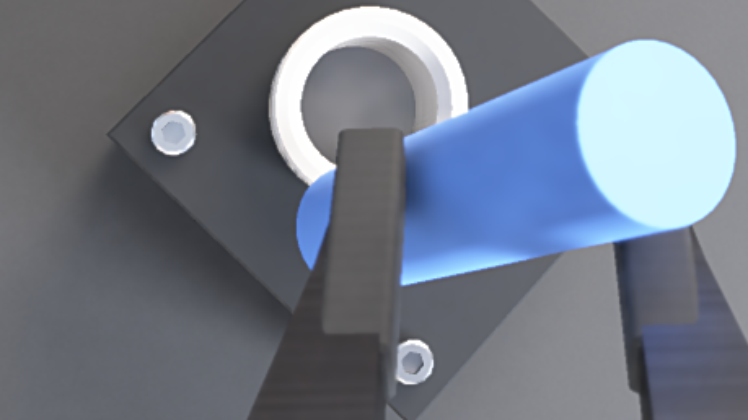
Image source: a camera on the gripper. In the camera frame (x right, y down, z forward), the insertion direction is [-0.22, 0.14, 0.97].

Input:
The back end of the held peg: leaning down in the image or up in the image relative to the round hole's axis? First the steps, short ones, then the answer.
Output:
Tip at (357, 227)
50 mm back along its center line: (600, 150)
If it were straight, that would be at (435, 263)
The difference has a component of 110.1 px up in the image
At about 13.14 px/mm, that's 110.1 / 13.14 = 8.4 mm
Its back end leans asin(8.4 / 50) = 10° that way, so its tip points down in the image
Answer: Up
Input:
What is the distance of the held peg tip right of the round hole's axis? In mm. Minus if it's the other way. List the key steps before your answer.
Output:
Tip at (357, 227), round hole at (371, 104)
Gap along the axis ≈ 8.3 mm
Pushed straight in, it lands at (348, 223)
Its miss has a component of 21.1 px left
Scale that way ≈ 8.52 px/mm
Offset = 21.1 / 8.52 = 2.5 mm
Answer: -2.5
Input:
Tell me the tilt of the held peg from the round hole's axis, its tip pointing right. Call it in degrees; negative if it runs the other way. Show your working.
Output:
Tip at (357, 227)
50 mm back along its center line: (600, 150)
If it were straight, that would be at (435, 263)
The difference has a component of 173.0 px right
At about 12.59 px/mm, that's 173.0 / 12.59 = 13.7 mm
Its back end leans asin(13.7 / 50) = 16° that way, so its tip points left
Answer: -16
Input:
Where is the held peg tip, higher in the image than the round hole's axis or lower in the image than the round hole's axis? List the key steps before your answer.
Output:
Tip at (357, 227), round hole at (371, 104)
Gap along the axis ≈ 8.3 mm
Pushed straight in, it lands at (348, 223)
Its miss has a component of 119.4 px down in the image
Scale that way ≈ 8.63 px/mm
Offset = 119.4 / 8.63 = 13.8 mm
Answer: Lower
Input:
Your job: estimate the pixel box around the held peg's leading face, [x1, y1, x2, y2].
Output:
[296, 164, 415, 293]
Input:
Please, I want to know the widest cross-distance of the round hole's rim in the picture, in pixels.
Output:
140 px
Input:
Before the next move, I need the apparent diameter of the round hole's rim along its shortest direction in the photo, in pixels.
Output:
138 px
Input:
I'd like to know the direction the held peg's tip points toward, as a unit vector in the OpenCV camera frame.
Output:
[-0.47, 0.29, 0.83]
